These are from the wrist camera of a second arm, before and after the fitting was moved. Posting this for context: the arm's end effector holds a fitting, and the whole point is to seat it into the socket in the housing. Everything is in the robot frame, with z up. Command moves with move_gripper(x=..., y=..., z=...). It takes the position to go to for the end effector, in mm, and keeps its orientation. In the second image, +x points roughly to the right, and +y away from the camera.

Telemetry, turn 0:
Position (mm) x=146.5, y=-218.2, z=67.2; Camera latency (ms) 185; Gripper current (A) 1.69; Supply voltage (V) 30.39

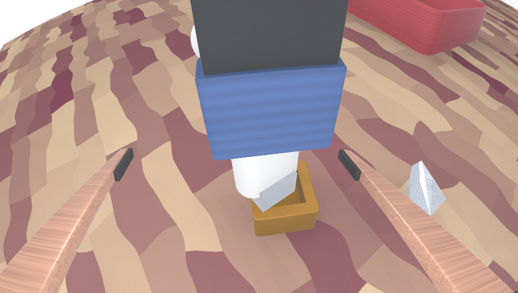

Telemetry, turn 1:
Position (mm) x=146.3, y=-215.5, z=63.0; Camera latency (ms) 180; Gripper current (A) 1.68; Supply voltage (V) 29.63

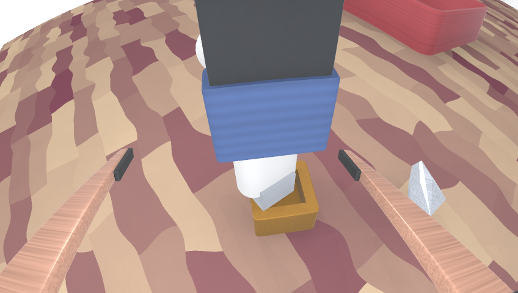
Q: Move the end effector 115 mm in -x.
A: move_gripper(x=31.3, y=-215.5, z=63.0)

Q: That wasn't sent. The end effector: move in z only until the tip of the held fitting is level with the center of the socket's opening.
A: move_gripper(x=146.3, y=-215.5, z=62.9)

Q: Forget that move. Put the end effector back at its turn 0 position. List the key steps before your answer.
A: Now at x=146.3, y=-215.5, z=63.0
Move by x=0.2, y=-2.7, z=4.2
x: 146.3 + 0.2 = 146.5
y: -215.5 - 2.7 = -218.2
z: 63.0 + 4.2 = 67.2
=> move_gripper(x=146.5, y=-218.2, z=67.2)

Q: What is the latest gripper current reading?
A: 1.68 A
